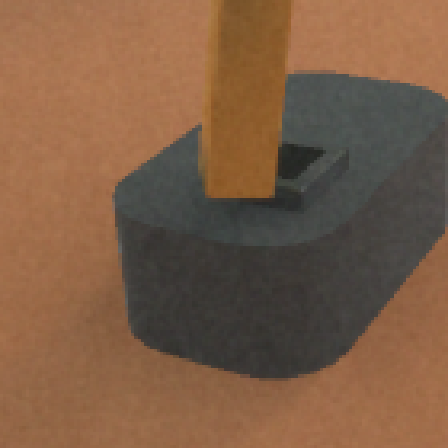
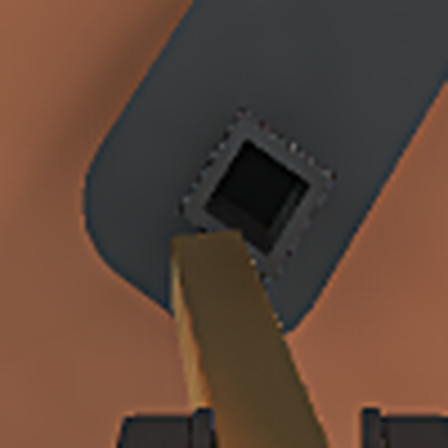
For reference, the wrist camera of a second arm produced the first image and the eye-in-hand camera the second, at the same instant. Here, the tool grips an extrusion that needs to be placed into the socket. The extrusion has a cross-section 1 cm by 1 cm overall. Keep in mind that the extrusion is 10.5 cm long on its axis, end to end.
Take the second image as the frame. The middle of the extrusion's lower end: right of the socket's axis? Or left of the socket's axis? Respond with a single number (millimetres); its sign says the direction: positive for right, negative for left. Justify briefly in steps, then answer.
Tip at (207, 271), socket at (256, 196)
Gap along the axis ≈ 1.4 mm
Pushed straight in, it lands at (207, 269)
Its miss has a component of 48.3 px left
Scale that way ≈ 7.0 px/mm
Offset = 48.3 / 7.0 = 6.9 mm
Final answer: -6.9
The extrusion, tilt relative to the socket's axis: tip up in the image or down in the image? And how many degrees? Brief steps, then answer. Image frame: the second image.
Tip at (207, 271)
50 mm back along its center line: (241, 387)
If it were straight, that would be at (181, 376)
The difference has a component of 12.2 px down in the image
At about 10.52 px/mm, that's 12.2 / 10.52 = 1.2 mm
Its rear end leans asin(1.2 / 50) = 1° that way, so its tip points up in the image
Final answer: up, 1°
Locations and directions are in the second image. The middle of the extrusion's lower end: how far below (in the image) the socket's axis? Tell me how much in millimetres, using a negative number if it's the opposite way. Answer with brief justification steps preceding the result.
Tip at (207, 271), socket at (256, 196)
Gap along the axis ≈ 1.4 mm
Pushed straight in, it lands at (207, 269)
Its miss has a component of 72.6 px down in the image
Scale that way ≈ 7.69 px/mm
Offset = 72.6 / 7.69 = 9.4 mm
Final answer: 9.4
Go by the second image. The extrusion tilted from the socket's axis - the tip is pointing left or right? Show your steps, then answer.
Tip at (207, 271)
50 mm back along its center line: (241, 387)
If it were straight, that would be at (181, 376)
The difference has a component of 59.3 px right
At about 9.33 px/mm, that's 59.3 / 9.33 = 6.4 mm
Its rear end leans asin(6.4 / 50) = 7° that way, so its tip points left
Final answer: left
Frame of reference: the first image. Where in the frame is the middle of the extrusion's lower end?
(235, 181)
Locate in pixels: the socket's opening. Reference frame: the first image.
(277, 158)
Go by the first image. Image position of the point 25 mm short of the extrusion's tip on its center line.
(249, 18)
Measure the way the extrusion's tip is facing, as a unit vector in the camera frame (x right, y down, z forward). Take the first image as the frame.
[-0.12, 0.92, 0.37]
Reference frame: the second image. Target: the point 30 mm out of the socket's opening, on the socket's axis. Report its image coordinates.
(251, 239)
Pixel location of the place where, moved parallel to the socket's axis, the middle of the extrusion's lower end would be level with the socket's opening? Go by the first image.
(236, 190)
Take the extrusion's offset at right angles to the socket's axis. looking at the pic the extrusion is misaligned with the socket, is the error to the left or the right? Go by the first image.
to the left
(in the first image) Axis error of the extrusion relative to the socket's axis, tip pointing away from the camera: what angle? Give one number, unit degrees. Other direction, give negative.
1
